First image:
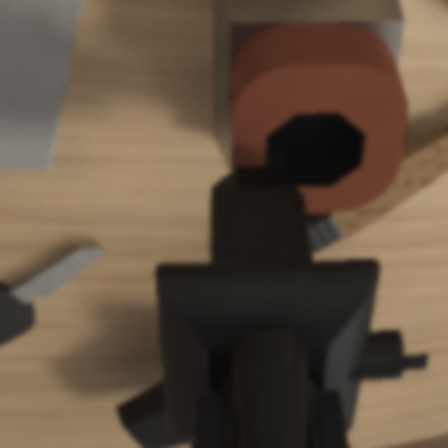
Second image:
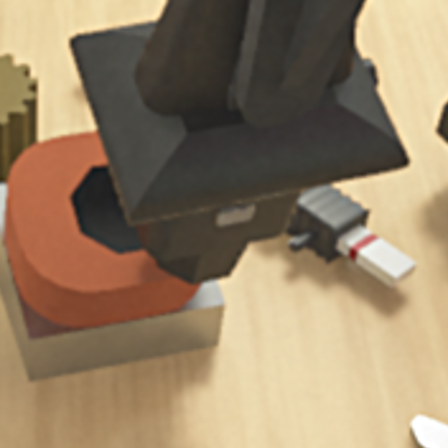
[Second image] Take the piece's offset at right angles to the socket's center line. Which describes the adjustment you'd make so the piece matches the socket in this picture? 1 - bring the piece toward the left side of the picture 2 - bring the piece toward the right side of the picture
1
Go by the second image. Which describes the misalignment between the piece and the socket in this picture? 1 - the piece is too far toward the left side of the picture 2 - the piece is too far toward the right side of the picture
2
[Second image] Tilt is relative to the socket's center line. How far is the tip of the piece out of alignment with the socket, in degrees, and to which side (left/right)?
3 degrees, right
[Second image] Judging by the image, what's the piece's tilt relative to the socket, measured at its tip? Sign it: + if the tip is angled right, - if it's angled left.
3°
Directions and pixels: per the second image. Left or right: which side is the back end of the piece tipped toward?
Left
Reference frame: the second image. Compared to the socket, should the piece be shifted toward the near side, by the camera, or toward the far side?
Toward the far side, 4.5 mm.
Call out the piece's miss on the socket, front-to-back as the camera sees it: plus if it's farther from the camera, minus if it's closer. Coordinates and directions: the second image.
-4.5 mm
